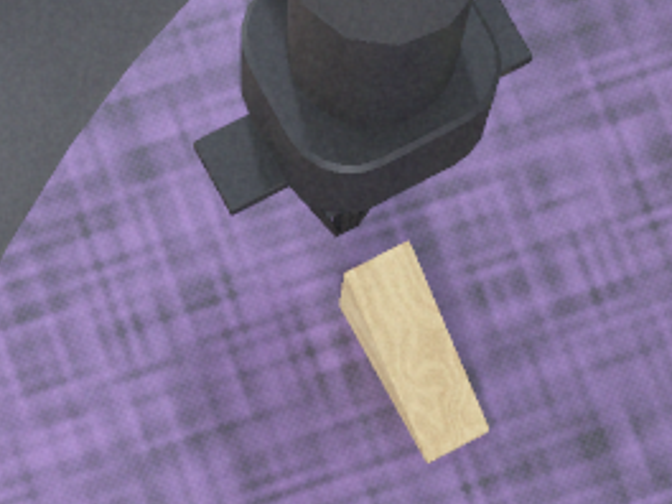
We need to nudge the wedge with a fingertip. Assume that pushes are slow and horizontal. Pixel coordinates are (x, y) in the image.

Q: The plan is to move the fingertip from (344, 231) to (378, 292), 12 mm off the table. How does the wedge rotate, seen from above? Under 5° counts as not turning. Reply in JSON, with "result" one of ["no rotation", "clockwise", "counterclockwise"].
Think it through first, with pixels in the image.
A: In the image, it goes mostly down.
The center of mass is at (403, 335).
The push's line passes through the center of mass.
Pushing down, through the center of mass, slides it with almost no turn.
Answer: {"result": "no rotation"}
